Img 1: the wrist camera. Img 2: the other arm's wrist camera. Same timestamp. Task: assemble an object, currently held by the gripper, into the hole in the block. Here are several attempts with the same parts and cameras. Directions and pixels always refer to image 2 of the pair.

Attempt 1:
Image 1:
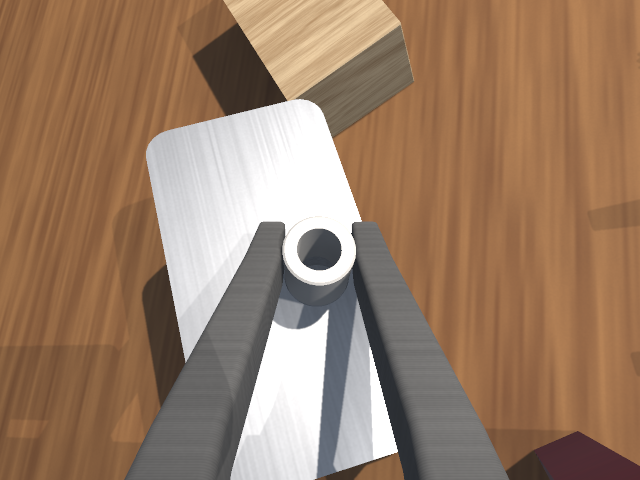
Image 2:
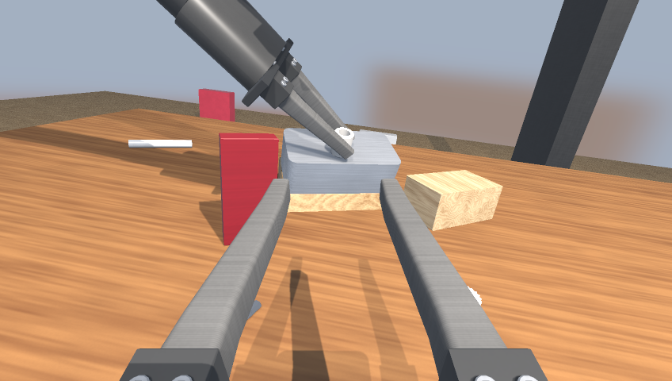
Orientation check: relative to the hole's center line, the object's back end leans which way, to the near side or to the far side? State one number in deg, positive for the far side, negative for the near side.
-2

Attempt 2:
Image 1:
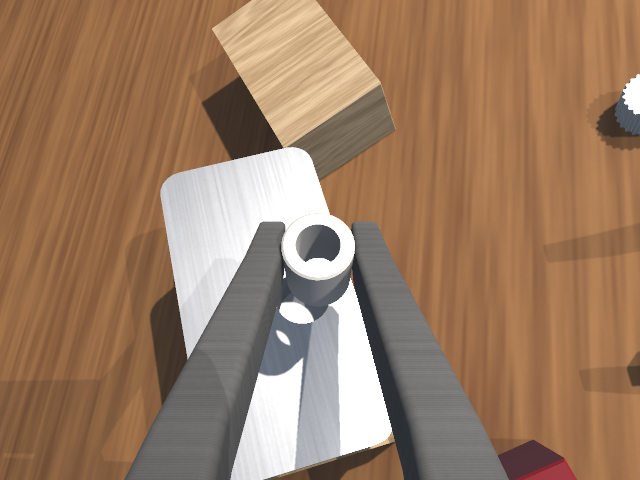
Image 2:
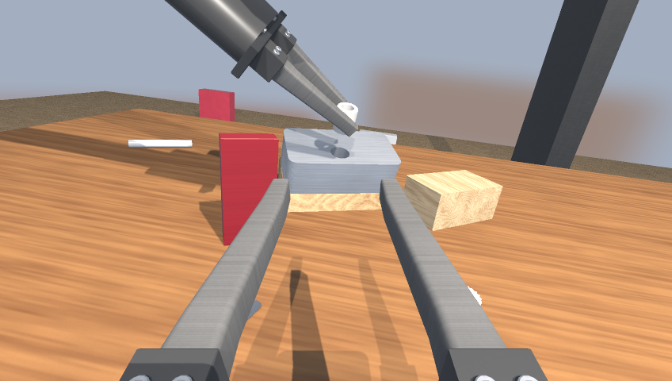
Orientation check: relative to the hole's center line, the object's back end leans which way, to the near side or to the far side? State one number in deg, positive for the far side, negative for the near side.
0

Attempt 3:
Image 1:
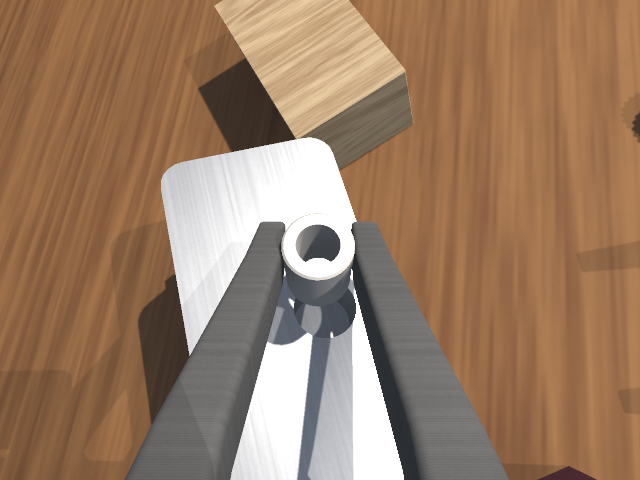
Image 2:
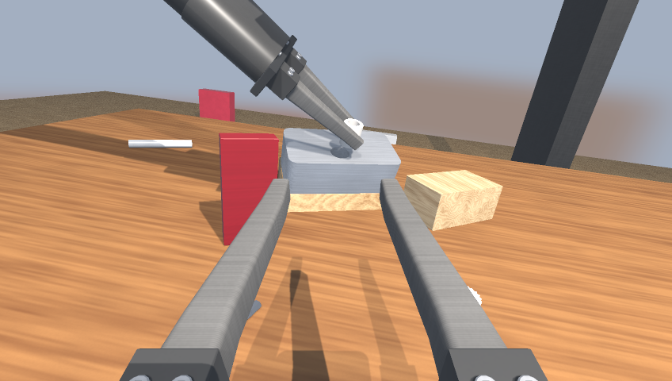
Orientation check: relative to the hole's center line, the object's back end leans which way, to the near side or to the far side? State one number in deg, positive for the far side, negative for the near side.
3

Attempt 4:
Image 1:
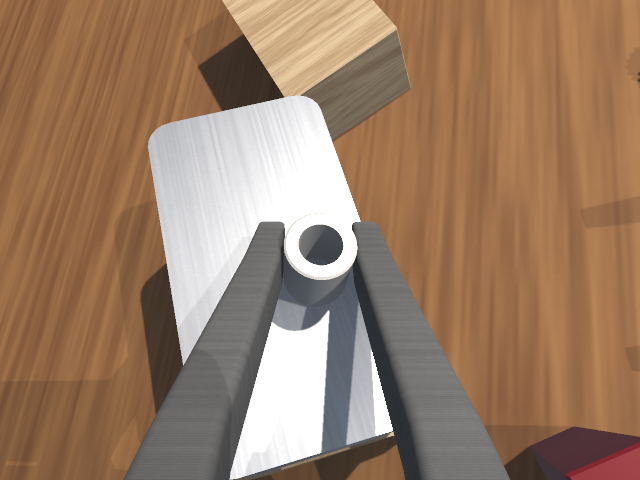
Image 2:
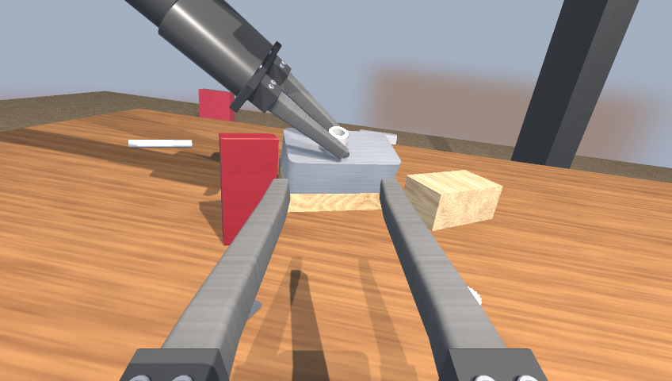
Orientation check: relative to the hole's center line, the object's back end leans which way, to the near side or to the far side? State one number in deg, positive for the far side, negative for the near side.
-4

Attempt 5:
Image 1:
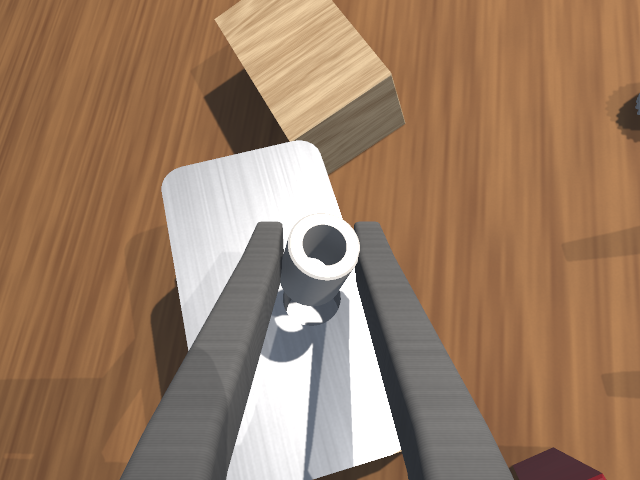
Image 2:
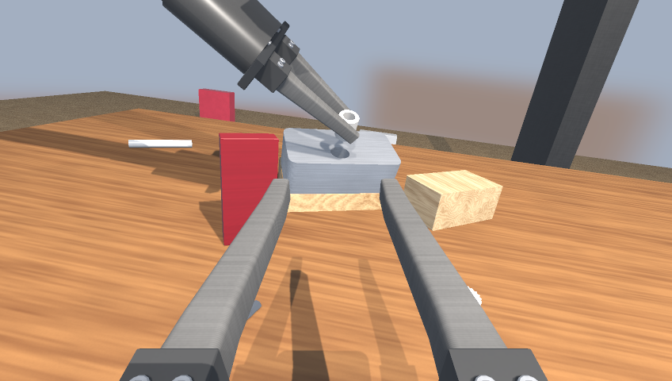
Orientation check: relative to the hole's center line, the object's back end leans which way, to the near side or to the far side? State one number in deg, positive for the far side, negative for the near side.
-10

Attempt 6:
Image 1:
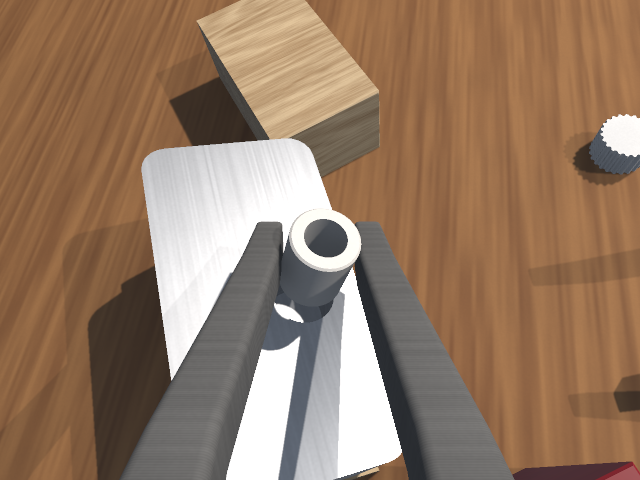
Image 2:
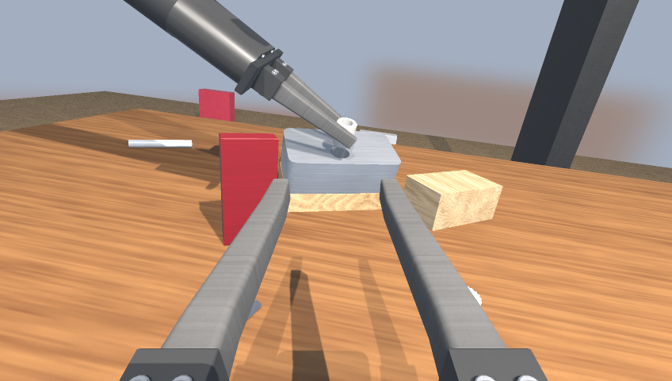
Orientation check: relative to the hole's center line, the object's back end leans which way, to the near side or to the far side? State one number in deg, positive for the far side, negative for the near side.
0
